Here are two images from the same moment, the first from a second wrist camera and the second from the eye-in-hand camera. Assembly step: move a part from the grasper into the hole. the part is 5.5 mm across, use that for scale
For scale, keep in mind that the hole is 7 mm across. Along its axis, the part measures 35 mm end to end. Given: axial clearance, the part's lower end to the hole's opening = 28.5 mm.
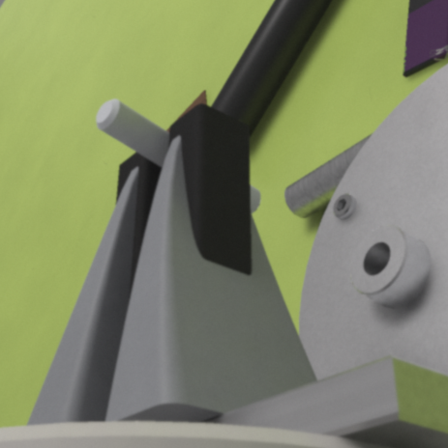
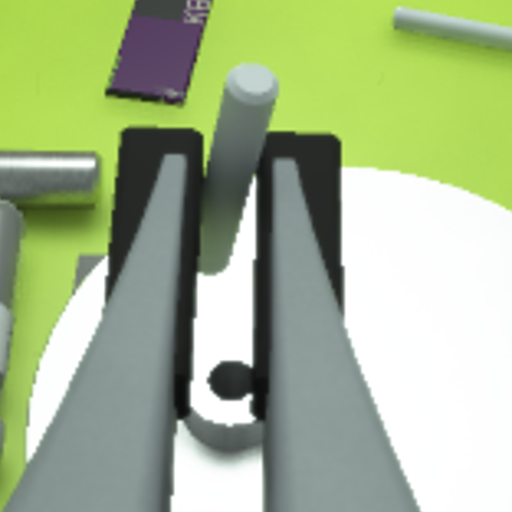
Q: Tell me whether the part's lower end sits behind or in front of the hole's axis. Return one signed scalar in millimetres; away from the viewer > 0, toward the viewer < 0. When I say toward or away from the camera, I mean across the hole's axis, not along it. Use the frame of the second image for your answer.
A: -0.1
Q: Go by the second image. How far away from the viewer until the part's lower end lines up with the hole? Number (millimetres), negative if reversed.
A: 0.1
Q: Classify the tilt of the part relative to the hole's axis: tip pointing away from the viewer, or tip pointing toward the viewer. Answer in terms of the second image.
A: away
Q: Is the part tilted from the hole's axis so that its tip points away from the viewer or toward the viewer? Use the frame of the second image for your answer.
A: away
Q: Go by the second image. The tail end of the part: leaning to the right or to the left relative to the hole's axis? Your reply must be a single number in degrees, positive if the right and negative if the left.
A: 8
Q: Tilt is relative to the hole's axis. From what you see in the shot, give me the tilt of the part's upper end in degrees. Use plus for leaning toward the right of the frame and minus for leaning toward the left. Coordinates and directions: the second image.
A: 8°
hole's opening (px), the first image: [376, 258]
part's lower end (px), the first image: [252, 204]
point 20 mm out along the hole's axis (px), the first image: [300, 215]
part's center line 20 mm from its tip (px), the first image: [172, 154]
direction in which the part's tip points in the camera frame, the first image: [0.70, 0.46, 0.55]
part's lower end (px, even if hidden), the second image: [207, 260]
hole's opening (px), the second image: [231, 380]
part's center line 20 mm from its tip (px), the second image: [232, 165]
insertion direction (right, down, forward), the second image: [-0.04, 0.66, 0.75]
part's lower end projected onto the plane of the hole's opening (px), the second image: [206, 380]
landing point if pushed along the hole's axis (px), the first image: [362, 265]
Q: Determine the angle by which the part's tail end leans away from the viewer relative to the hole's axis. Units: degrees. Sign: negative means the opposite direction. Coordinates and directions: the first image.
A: -8
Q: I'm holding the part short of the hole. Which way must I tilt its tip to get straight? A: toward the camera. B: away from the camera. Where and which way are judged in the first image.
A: A
